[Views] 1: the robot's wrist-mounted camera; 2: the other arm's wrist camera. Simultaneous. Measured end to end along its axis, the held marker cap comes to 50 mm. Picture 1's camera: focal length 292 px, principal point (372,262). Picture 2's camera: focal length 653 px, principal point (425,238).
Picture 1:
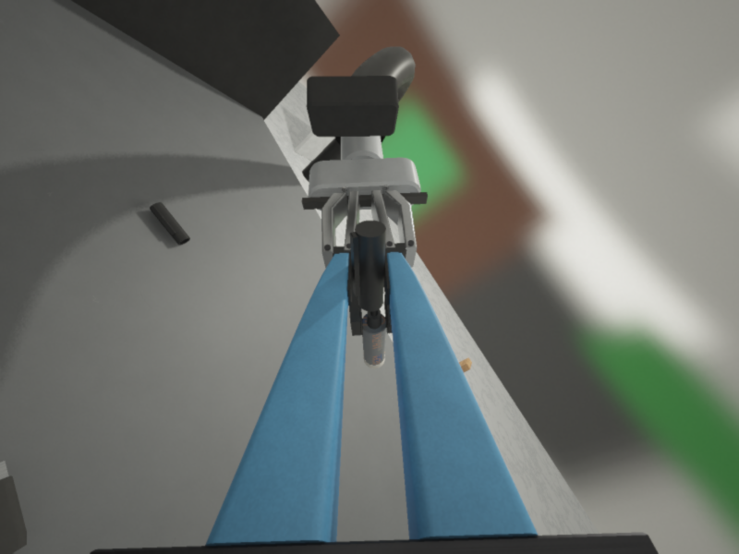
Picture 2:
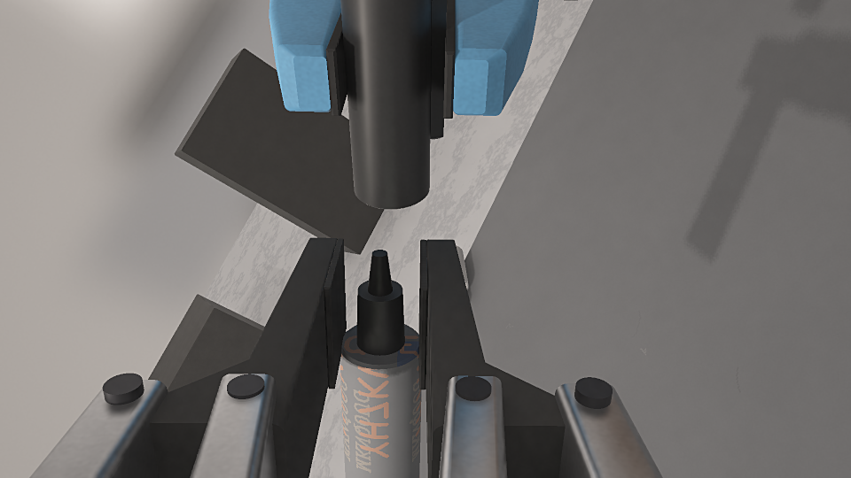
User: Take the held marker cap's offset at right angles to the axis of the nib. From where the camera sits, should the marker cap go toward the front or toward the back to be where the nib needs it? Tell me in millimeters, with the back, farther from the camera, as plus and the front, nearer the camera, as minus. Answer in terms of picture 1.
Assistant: +4.2 mm

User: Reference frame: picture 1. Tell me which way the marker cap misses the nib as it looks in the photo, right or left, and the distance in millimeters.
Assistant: Left, 2.0 millimeters

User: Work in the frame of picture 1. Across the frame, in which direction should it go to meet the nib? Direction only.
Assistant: right

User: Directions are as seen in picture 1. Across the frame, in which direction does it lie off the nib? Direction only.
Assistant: left

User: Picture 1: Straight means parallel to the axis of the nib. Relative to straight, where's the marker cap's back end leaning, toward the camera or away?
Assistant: It's leaning away from the camera.

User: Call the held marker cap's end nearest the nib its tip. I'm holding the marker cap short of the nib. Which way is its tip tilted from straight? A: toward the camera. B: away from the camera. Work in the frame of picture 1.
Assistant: A
